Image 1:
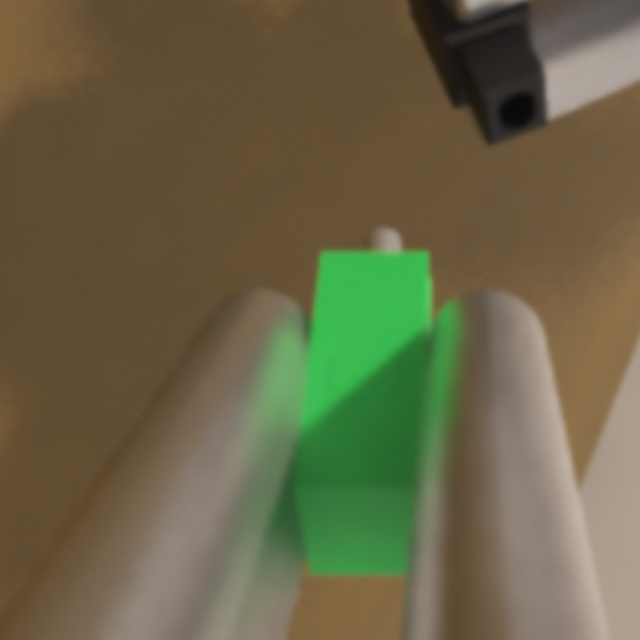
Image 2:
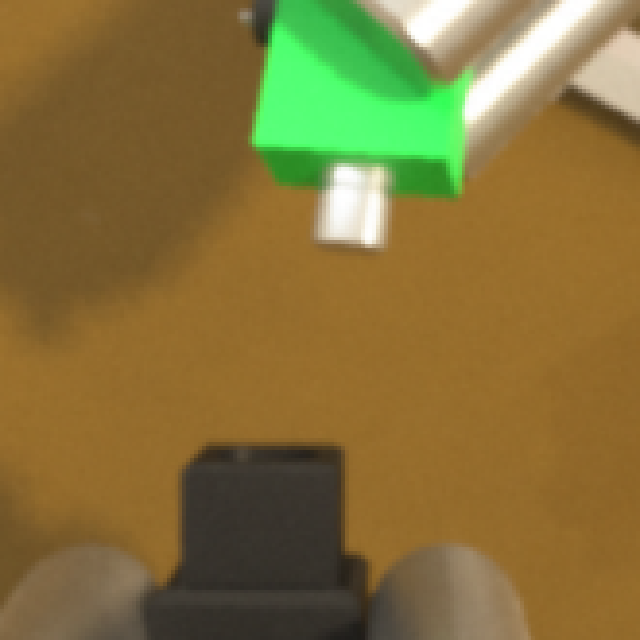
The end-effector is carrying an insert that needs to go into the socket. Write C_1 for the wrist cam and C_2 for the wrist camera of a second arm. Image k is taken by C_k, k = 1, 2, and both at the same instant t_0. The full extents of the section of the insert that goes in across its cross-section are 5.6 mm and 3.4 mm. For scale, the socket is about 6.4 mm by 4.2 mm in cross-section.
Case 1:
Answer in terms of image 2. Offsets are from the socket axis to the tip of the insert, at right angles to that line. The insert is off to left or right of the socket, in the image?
Right
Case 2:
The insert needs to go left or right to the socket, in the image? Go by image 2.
Left
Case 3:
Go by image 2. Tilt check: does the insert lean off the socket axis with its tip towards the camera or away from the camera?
Towards
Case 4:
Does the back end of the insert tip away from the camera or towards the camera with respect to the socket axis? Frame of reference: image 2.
Away
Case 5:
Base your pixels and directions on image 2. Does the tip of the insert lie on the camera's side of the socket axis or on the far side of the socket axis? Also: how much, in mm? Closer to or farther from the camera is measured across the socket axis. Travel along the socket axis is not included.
Far side, 17.7 mm
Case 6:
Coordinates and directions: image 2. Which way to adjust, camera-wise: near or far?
Near.
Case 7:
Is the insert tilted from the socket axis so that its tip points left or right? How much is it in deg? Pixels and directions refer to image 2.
Left, 8 degrees
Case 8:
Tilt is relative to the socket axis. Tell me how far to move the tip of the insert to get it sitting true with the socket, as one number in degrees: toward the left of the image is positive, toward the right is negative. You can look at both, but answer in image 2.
-8°
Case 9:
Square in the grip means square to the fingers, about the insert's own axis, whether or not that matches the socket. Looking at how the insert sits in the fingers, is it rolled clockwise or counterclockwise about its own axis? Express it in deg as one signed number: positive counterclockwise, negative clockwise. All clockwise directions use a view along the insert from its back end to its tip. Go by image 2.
0
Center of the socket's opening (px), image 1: (517, 111)
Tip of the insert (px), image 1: (382, 245)
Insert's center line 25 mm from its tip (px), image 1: (364, 517)
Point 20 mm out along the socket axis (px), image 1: (597, 268)
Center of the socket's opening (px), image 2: (266, 453)
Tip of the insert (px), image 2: (347, 247)
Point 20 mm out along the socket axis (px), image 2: (269, 132)
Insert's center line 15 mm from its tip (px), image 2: (373, 67)
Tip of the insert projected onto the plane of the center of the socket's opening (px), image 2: (346, 408)
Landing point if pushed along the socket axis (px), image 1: (347, 148)
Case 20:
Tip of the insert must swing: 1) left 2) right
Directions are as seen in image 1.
1
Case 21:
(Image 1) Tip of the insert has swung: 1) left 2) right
2
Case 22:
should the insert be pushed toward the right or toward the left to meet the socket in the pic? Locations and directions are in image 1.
toward the right
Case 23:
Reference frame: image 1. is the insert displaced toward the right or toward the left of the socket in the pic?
toward the left
